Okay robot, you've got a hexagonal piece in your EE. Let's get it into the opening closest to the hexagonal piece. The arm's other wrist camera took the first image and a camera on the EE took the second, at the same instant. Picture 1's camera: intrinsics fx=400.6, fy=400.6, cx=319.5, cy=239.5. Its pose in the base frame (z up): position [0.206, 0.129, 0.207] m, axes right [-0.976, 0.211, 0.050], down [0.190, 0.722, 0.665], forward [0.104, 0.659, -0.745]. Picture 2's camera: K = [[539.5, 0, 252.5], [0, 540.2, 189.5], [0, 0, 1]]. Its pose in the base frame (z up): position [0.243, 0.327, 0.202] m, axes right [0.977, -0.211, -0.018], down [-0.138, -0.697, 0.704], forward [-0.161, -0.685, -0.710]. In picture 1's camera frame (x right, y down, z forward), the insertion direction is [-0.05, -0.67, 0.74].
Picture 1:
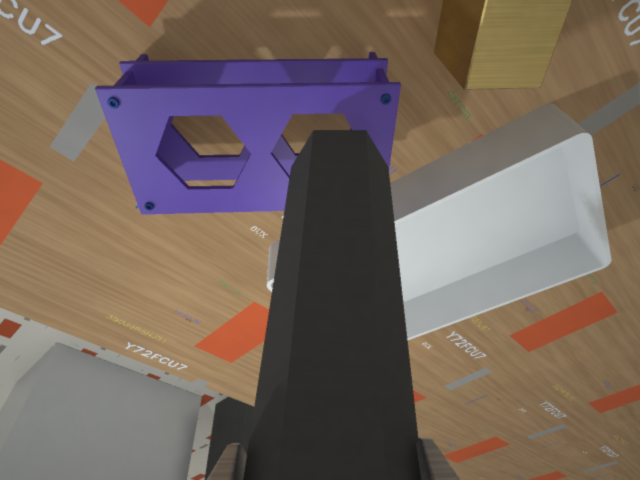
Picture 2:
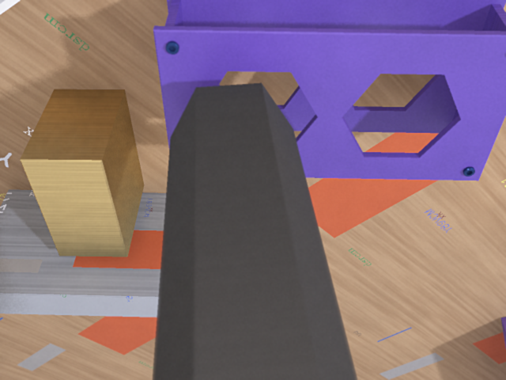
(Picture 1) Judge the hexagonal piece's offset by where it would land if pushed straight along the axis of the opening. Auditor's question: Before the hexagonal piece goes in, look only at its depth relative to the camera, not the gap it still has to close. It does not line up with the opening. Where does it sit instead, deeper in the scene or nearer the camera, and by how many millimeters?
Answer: Deeper in the scene, 1.9 mm
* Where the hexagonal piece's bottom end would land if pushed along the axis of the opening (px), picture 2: (233, 114)
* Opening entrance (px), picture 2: (258, 116)
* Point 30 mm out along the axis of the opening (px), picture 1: (321, 192)
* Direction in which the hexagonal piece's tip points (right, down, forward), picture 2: [-0.08, -0.62, 0.78]
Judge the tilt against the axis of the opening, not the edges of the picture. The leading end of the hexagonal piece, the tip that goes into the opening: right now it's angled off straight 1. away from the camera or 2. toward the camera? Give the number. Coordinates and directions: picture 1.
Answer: 2
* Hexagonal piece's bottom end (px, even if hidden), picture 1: (339, 165)
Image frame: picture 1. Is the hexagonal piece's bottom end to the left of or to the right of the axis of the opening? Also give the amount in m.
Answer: Right, 0.0085 m
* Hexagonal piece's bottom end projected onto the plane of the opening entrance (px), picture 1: (337, 153)
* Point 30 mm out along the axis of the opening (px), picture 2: (257, 175)
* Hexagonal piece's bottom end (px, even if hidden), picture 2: (231, 131)
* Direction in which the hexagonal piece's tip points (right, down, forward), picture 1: [0.05, -0.74, 0.67]
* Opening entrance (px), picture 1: (317, 152)
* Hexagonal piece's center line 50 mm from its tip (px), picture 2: (241, 234)
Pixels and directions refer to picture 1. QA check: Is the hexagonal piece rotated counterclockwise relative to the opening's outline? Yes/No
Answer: Yes
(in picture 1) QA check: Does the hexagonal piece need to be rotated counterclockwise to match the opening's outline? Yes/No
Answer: No
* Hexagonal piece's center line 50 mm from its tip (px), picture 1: (337, 256)
